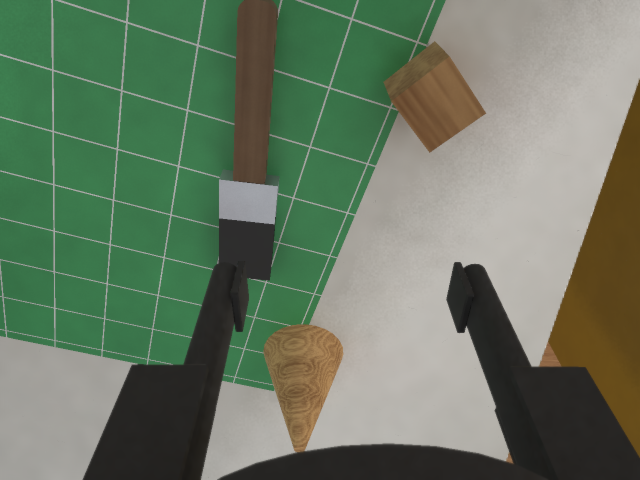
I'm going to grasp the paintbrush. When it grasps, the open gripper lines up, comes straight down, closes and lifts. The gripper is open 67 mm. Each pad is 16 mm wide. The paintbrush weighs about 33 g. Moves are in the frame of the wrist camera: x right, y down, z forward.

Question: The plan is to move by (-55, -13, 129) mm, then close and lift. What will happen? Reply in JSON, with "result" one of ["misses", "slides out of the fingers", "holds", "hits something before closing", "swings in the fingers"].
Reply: {"result": "misses"}

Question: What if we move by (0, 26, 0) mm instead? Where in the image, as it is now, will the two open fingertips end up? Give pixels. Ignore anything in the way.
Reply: (247, 357) and (449, 358)

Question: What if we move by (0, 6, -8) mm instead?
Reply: (243, 301) and (457, 302)
